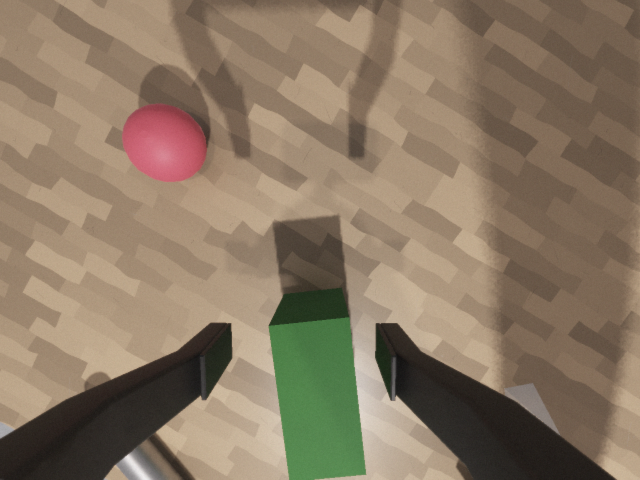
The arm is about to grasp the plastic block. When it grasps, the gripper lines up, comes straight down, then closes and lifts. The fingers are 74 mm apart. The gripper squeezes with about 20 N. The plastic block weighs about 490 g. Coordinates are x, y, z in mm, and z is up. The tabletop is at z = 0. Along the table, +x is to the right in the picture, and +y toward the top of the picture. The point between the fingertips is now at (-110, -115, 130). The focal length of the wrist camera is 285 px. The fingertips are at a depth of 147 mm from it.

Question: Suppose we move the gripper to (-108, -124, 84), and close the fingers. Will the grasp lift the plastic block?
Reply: No.
